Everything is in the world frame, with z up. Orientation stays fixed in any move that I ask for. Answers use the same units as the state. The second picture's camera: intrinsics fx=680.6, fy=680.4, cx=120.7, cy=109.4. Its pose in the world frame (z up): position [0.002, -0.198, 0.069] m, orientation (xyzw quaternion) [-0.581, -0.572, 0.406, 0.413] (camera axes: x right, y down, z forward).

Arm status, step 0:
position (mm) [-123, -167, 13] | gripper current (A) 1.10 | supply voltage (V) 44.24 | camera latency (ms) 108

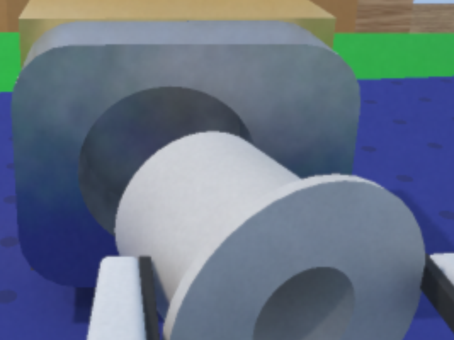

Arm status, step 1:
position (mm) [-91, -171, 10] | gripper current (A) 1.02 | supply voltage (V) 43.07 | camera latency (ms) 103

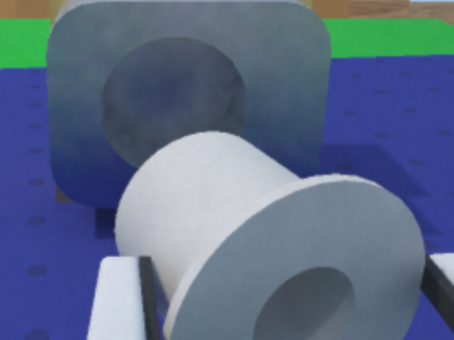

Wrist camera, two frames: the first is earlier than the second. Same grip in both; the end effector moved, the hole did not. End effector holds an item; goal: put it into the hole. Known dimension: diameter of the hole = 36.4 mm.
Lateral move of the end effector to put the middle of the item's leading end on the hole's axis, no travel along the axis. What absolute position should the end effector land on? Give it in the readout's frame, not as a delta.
[-91, -171, 15]
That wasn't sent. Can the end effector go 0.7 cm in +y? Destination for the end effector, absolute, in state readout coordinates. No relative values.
[-91, -164, 10]
